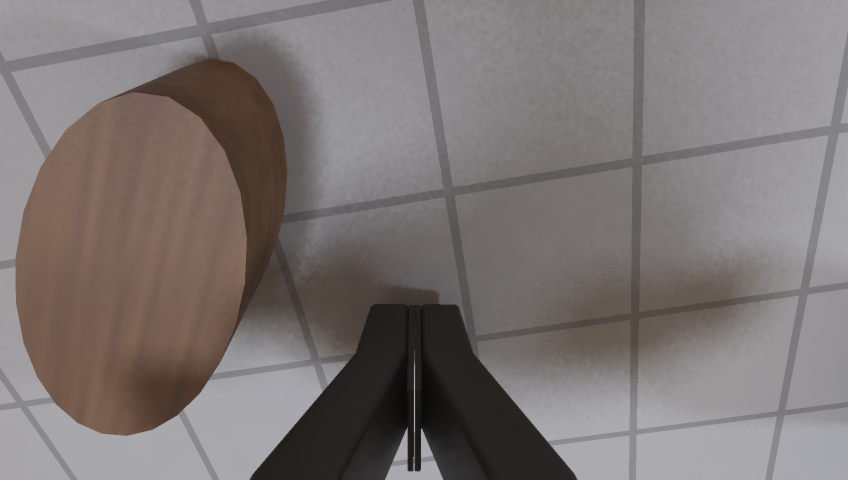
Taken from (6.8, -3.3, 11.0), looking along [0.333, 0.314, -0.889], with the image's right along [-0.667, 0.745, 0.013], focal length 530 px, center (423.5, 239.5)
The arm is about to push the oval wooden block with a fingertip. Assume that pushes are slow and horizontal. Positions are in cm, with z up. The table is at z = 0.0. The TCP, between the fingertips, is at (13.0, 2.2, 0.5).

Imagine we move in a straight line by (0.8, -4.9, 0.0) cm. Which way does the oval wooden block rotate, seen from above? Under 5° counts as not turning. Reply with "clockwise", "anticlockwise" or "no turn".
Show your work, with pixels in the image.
The push goes from (414, 342) to (226, 249).
In the image, it goes mostly left.
The center of mass is at (166, 250). Projected to the push's height, it's at (187, 227).
The push's line passes through the center of mass.
Pushing left, through the center of mass, slides it with almost no turn.
Answer: no turn
